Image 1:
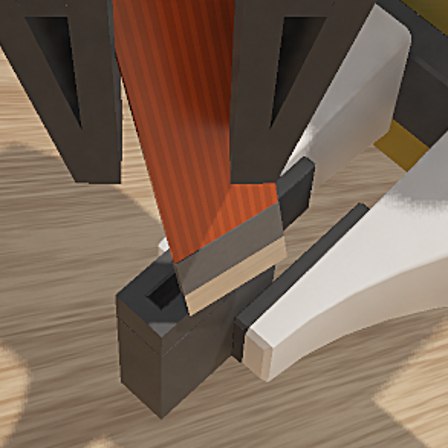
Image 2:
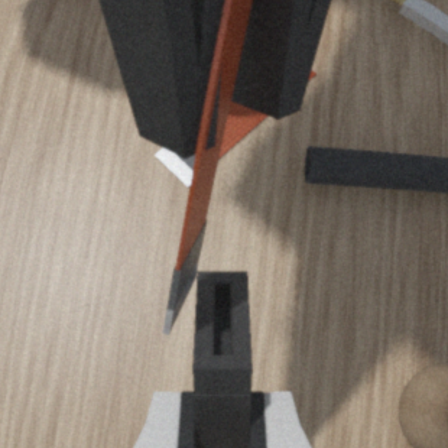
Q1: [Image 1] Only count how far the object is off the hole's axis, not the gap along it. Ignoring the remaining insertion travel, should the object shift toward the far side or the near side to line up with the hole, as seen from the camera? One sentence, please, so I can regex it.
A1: It should shift toward the far side.

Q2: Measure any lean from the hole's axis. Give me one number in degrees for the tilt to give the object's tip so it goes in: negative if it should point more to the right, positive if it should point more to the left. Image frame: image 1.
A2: +10.3°

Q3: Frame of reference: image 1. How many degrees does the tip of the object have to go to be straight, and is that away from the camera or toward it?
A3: 4.6°, away from the camera

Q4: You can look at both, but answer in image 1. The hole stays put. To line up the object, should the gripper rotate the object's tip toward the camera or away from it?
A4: Rotate the tip 4.6° away from the camera.

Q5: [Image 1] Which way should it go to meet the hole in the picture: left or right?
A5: Left

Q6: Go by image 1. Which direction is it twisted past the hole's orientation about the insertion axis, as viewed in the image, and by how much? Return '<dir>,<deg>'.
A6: clockwise,13.3

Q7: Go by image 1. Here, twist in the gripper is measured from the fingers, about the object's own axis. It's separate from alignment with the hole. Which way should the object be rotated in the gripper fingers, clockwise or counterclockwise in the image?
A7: Clockwise

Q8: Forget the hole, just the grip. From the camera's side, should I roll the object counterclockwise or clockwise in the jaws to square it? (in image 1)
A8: clockwise
